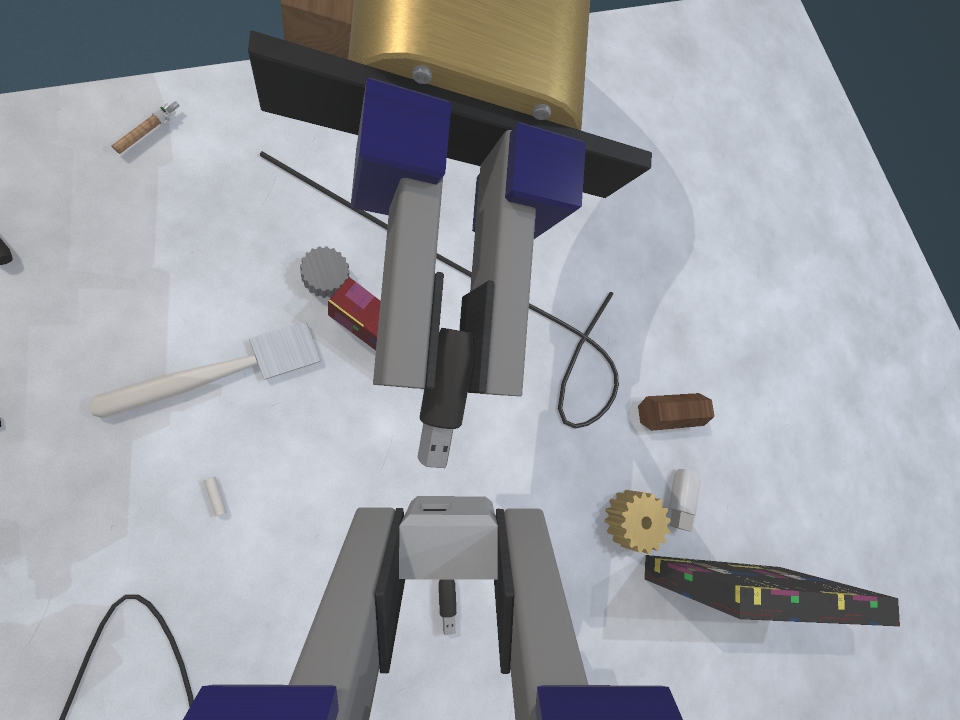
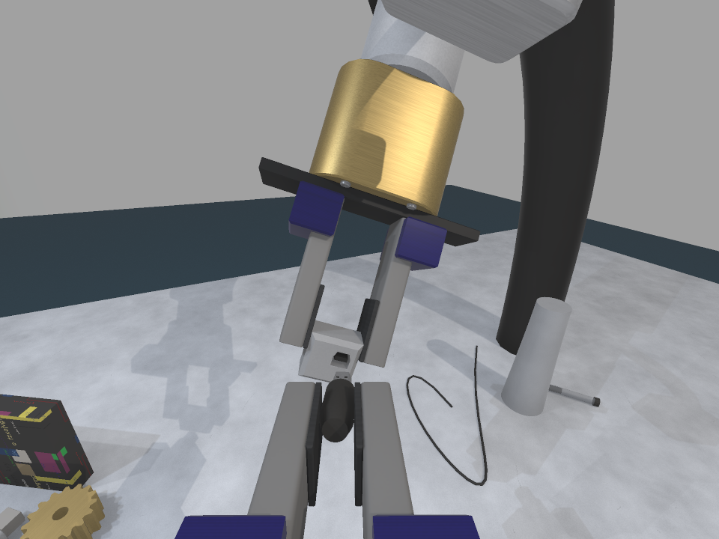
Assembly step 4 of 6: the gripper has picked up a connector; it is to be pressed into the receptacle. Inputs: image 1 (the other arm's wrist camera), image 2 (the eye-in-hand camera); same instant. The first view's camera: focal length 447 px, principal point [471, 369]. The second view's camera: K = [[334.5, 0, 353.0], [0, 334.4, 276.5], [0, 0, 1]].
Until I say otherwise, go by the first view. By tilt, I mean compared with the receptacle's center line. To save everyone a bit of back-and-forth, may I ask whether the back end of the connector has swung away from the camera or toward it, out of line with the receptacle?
Toward

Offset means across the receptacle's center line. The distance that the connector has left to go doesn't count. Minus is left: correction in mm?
0.7 mm

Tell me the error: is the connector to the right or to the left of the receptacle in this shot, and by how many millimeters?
To the left, 0.7 millimeters

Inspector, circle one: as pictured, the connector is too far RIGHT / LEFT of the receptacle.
Left

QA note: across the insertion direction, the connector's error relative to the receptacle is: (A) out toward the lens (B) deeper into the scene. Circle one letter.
B

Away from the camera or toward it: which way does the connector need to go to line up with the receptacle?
toward

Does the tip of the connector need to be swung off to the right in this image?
Yes.

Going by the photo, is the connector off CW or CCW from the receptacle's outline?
It's off 18° CCW.

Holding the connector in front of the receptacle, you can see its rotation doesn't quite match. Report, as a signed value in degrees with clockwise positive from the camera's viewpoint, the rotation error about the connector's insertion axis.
-18 degrees
